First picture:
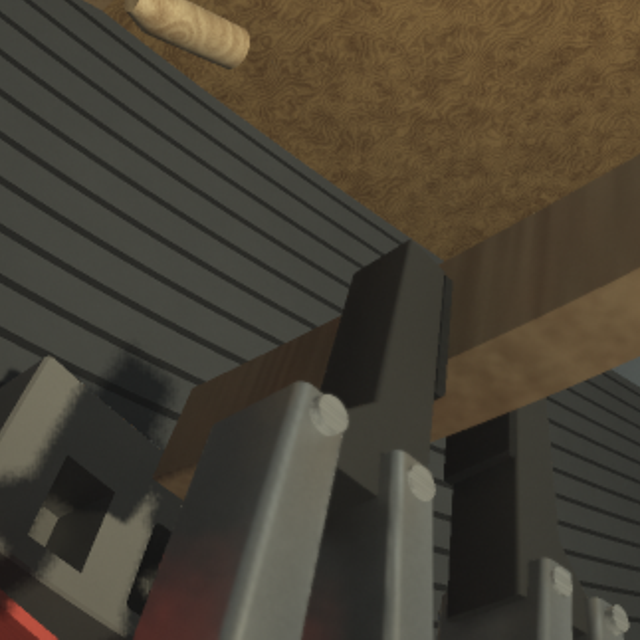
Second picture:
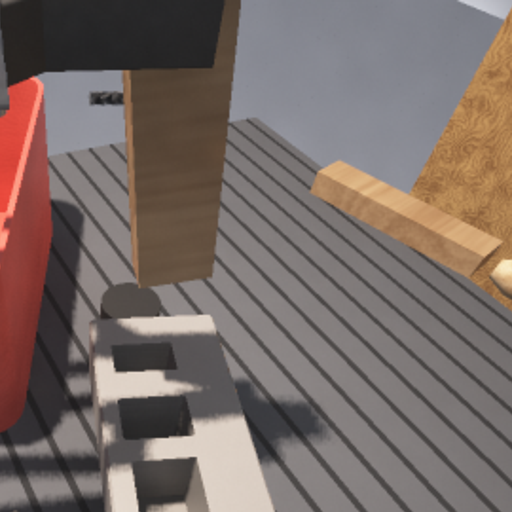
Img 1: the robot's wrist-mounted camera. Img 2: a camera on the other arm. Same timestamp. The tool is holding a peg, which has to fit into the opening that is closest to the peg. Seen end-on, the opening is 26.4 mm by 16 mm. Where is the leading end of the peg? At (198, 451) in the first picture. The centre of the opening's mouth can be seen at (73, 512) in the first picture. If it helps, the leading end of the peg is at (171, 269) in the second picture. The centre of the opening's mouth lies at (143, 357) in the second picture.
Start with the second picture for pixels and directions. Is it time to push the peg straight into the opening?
No. Tilt the peg's tail end 7° to the right, pivoting on its leading end. Move the peg 0.0055 m to the left and 0.0010 m away from the viewer. Then guide it straight in.
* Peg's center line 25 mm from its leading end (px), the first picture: (271, 422)
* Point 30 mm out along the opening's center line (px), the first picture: (143, 481)
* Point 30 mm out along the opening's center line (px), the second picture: (151, 300)
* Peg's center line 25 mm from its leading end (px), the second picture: (172, 199)
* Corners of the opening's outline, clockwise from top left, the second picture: (110, 345), (170, 342), (177, 369), (114, 372)
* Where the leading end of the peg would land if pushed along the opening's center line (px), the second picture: (156, 360)
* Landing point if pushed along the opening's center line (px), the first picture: (87, 503)

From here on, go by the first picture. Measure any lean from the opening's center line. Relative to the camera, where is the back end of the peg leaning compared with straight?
Toward the camera

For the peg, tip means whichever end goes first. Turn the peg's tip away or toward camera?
toward
